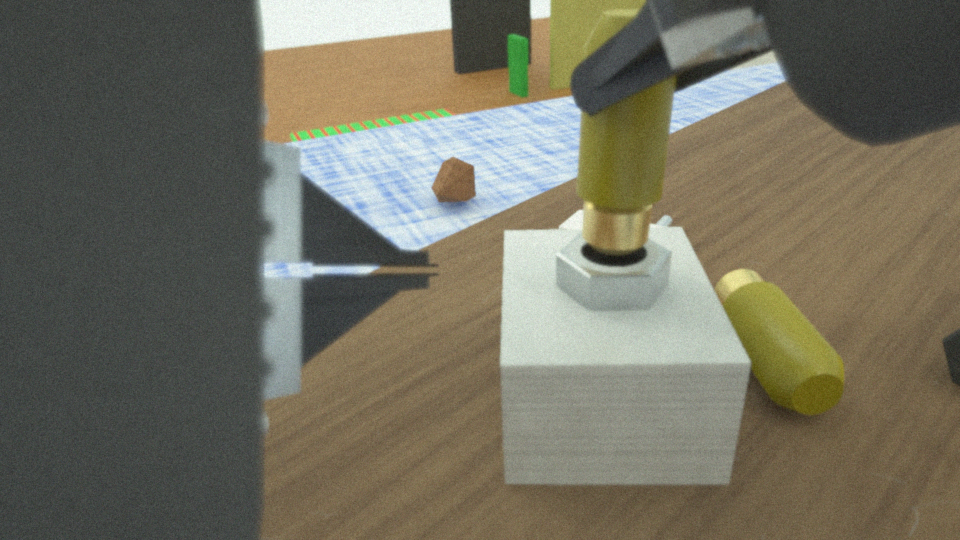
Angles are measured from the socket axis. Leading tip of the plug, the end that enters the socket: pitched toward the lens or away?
Toward the lens
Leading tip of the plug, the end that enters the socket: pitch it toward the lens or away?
Away
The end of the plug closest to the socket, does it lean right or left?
It leans left.
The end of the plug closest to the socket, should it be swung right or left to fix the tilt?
It should be swung right.
